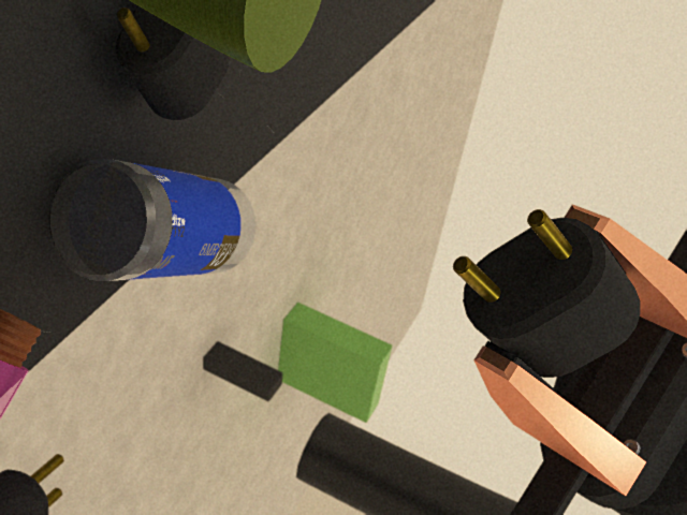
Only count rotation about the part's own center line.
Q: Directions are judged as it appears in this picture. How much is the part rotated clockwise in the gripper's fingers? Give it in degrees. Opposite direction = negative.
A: +31
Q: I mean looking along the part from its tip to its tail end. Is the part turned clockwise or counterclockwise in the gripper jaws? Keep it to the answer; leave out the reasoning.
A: clockwise
